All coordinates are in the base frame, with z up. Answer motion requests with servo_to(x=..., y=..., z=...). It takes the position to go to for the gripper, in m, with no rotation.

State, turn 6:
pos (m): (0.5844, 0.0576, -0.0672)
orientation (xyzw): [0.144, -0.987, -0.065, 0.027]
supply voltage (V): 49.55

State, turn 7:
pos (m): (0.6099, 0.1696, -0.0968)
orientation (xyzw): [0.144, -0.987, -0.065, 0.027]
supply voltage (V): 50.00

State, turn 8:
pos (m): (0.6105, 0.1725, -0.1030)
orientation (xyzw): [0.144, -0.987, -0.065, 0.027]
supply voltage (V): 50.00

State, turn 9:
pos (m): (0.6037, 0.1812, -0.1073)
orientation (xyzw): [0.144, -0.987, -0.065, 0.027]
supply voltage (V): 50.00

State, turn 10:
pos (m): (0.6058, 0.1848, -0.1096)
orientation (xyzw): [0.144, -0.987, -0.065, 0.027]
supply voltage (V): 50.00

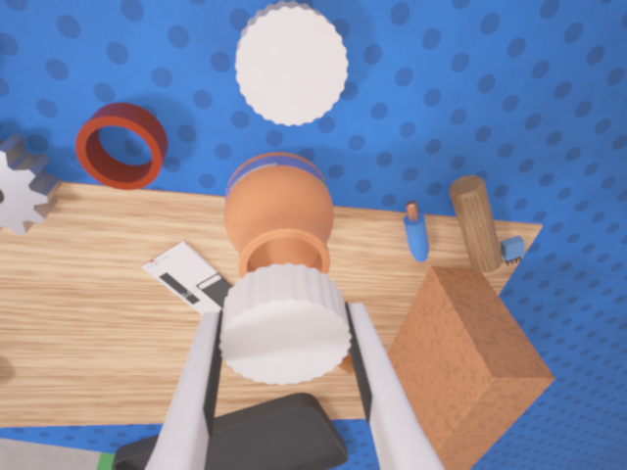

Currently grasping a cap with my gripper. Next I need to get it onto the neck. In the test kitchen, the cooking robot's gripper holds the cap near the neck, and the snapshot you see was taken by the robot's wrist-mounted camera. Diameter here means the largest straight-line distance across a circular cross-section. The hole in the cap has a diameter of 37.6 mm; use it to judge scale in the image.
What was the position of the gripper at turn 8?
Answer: (0.6105, 0.1725, -0.1030)
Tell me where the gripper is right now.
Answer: (0.6058, 0.1848, -0.1096)
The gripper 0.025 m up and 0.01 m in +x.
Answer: servo_to(x=0.6158, y=0.1848, z=-0.0846)
